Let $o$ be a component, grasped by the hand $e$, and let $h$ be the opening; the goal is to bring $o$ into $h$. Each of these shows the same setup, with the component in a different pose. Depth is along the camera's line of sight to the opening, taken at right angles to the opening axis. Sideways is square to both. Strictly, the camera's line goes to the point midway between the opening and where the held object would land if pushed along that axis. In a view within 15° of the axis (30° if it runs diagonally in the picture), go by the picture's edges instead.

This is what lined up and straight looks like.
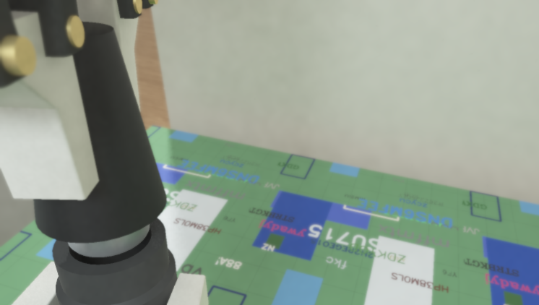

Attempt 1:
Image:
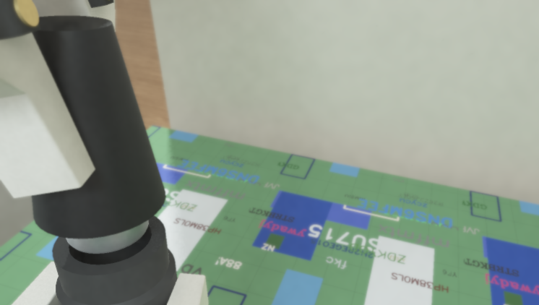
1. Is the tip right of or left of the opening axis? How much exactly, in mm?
Left, 0.1 mm
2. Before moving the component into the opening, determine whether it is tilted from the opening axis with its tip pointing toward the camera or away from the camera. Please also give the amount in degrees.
0°

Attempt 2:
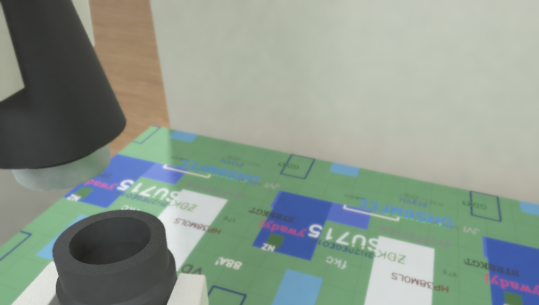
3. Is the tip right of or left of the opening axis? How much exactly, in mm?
Left, 5.7 mm
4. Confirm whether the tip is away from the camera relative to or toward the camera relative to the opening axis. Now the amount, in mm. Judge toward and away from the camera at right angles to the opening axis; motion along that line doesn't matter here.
Toward, 0.6 mm
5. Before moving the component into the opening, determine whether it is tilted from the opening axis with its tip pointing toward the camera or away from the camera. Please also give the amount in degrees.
Away, 1°

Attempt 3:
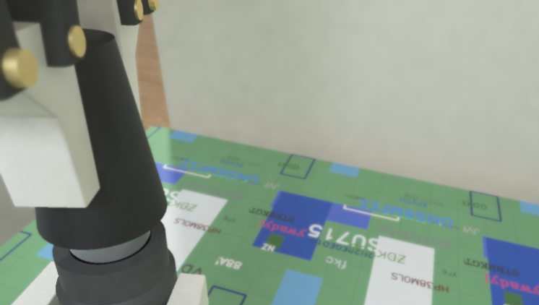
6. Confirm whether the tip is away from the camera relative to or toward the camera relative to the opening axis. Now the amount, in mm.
Toward, 0.1 mm
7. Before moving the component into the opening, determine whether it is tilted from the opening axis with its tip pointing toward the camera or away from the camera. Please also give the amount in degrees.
Away, 1°

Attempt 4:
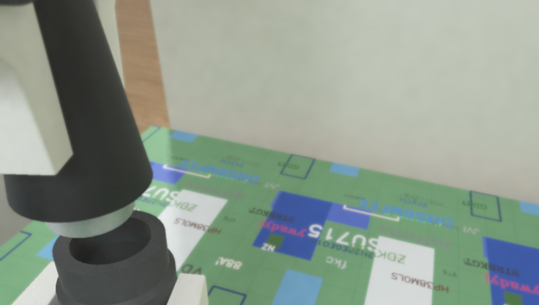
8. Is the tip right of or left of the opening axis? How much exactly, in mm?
Left, 2.8 mm
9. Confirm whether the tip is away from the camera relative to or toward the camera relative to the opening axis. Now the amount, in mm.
Toward, 2.9 mm
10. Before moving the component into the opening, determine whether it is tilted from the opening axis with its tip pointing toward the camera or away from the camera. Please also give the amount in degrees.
Away, 3°

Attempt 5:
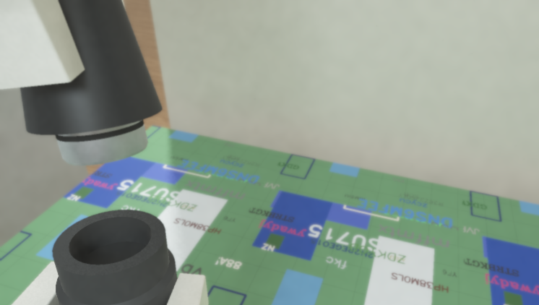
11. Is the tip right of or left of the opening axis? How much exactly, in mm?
Right, 2.8 mm
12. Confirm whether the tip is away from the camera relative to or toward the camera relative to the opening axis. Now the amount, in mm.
Away, 4.5 mm
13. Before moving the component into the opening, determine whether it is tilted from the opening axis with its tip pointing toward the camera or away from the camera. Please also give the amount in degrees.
Toward, 11°

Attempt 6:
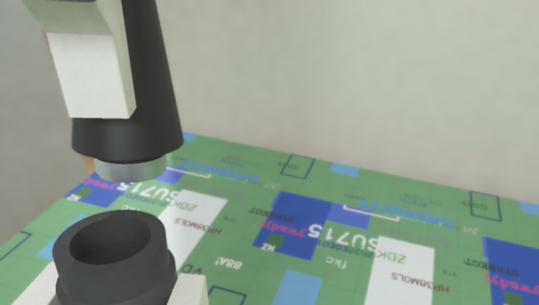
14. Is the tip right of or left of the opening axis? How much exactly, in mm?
Right, 7.9 mm
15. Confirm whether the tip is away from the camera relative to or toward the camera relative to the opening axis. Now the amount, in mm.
Away, 18.0 mm
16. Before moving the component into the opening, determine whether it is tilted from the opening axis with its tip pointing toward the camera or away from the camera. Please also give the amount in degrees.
Toward, 6°

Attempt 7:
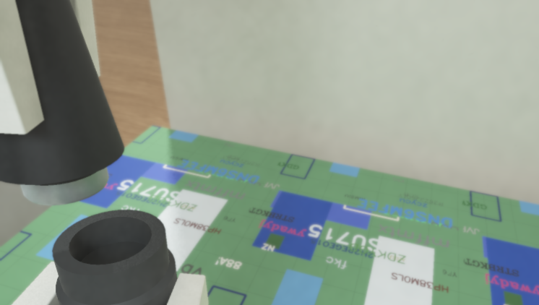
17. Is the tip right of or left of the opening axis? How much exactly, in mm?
Left, 6.6 mm
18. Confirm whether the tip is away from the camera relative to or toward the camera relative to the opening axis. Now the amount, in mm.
Away, 9.5 mm
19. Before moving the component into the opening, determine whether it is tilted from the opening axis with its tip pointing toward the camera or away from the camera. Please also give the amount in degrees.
Toward, 2°
